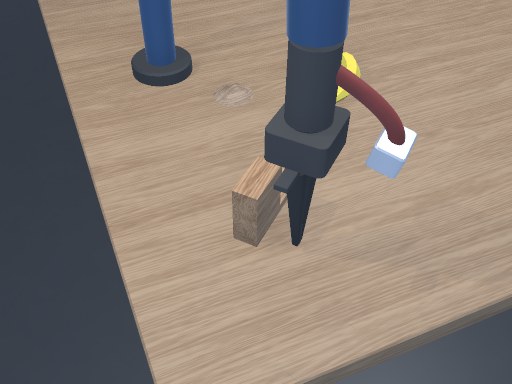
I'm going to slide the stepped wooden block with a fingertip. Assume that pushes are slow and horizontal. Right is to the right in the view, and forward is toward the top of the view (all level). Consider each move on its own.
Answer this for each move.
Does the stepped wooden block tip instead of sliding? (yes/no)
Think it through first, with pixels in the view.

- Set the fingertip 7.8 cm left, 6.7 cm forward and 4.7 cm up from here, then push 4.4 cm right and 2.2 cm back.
Center of mass: (262, 197)
Path: (223, 164) to (265, 179)
The push is 5.9 cm up, and the edge of the base is 1.4 cm past the center of mass.
Tipping takes table friction over about 0.2, and most tables have more.
Answer: yes

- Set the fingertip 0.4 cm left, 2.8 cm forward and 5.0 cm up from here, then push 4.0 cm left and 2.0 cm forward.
Center of mass: (262, 197)
Path: (294, 188) to (255, 175)
The push is 6.2 cm up, and the edge of the base is 1.4 cm past the center of mass.
Tipping takes table friction over about 0.2, and most tables have more.
Answer: yes
